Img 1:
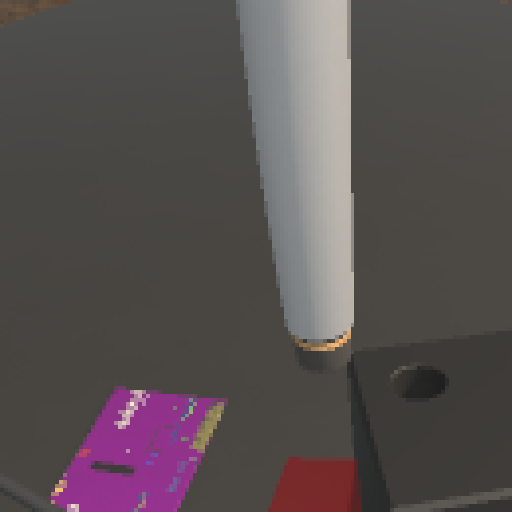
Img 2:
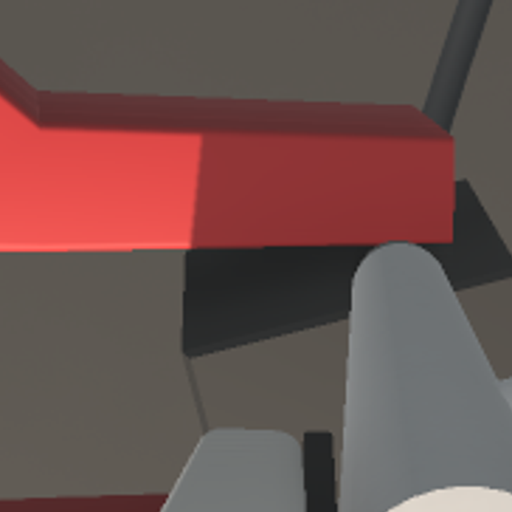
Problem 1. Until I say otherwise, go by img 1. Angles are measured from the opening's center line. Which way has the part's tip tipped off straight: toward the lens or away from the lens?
Away from the lens, by 2°.

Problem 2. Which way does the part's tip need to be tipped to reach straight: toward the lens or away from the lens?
Toward the lens, by 2°.

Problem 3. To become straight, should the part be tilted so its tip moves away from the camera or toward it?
It should be tilted so its tip moves toward the camera.

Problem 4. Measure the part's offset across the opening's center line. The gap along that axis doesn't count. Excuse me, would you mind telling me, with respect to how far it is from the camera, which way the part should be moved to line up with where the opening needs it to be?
Farther from the camera

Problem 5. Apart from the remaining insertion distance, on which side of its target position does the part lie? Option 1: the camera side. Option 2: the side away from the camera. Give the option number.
1

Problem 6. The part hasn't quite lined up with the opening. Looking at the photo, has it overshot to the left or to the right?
It has overshot to the left.
